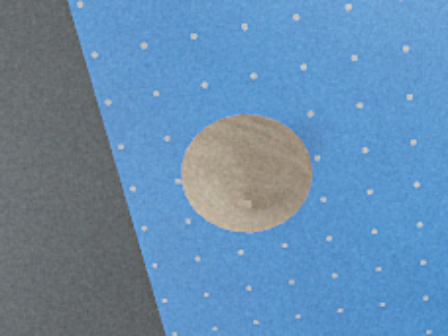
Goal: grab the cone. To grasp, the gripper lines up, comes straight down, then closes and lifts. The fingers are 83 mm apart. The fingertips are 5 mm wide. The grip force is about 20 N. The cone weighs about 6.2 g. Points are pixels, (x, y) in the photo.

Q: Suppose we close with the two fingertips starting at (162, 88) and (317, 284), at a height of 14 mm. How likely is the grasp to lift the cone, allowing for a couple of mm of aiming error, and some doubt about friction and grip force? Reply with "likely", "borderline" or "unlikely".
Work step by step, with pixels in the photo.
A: Way in: clear.
The fingers overlap it by 6 mm from their tips.
They meet a corner or a slope.
That's too steep for friction to hold.
Answer: unlikely
